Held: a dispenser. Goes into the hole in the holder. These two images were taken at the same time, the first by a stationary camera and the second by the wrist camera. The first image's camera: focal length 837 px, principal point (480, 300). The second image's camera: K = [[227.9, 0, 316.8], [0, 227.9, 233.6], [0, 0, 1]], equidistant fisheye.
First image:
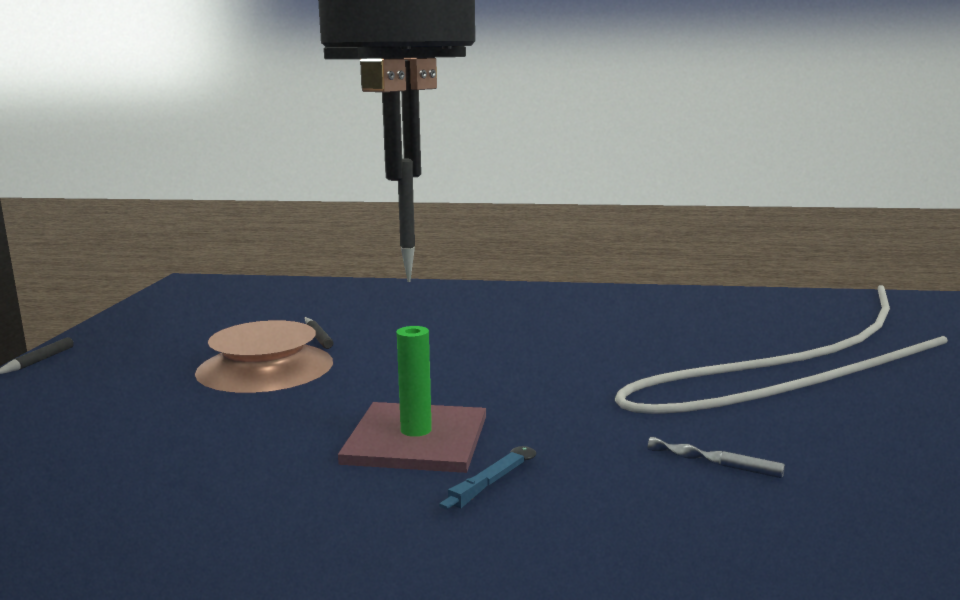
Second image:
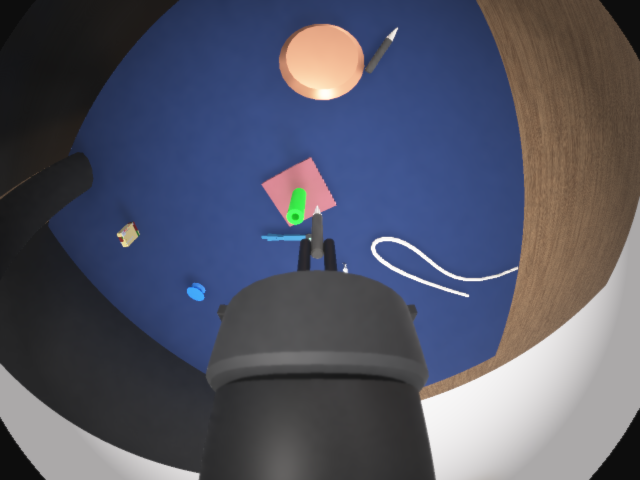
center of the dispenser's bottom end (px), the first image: (408, 281)
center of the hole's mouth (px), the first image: (412, 331)
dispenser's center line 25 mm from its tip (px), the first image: (407, 240)
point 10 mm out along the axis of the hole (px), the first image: (412, 313)
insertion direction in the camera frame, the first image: [0.01, 0.96, 0.29]
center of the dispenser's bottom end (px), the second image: (317, 206)
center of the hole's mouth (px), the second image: (295, 216)
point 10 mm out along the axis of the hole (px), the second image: (294, 221)
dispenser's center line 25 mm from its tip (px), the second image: (317, 219)
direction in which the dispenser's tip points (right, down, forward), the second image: [0.00, -0.54, 0.84]
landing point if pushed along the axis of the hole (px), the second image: (317, 197)
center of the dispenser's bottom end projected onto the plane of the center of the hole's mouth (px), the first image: (410, 314)
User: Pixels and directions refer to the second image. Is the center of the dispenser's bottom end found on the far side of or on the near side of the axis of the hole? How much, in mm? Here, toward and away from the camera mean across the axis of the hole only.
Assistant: 24 mm to the near side
